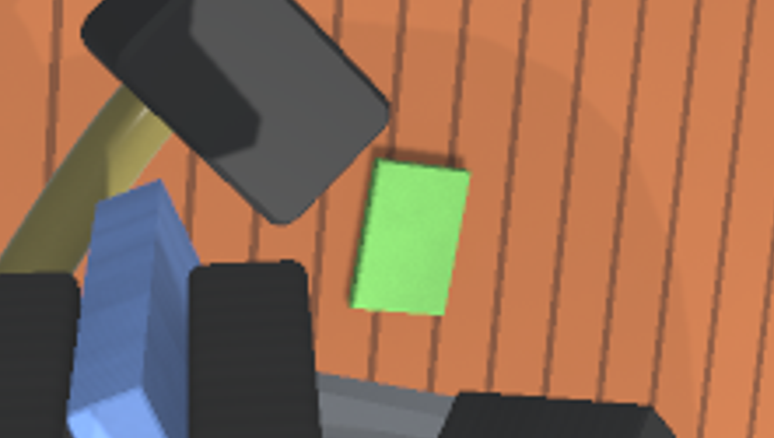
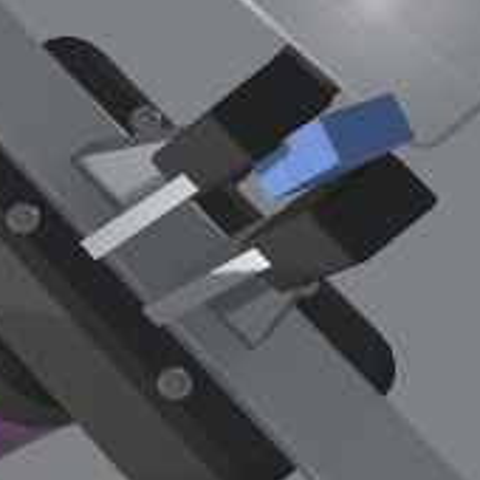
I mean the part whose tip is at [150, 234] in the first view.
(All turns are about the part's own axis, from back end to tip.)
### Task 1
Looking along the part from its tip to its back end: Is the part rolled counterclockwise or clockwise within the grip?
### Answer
Clockwise

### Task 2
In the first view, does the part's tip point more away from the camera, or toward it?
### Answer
Away

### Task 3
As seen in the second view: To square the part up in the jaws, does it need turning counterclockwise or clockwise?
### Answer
Counterclockwise

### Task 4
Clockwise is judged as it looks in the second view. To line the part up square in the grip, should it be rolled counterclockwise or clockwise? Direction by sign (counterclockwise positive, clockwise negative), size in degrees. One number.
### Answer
20

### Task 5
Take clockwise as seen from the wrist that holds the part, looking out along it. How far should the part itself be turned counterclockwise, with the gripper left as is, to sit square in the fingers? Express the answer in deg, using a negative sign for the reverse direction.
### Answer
-20

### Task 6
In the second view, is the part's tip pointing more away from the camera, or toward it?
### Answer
Toward
